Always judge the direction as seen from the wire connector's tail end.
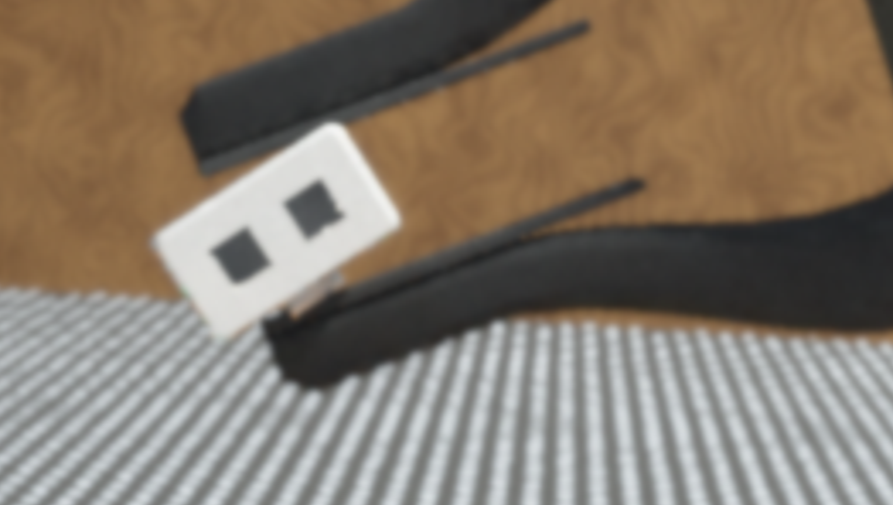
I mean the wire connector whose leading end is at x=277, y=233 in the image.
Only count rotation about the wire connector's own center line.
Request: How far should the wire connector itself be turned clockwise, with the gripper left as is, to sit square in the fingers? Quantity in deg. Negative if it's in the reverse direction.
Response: -12.1
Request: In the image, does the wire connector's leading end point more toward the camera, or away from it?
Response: Toward
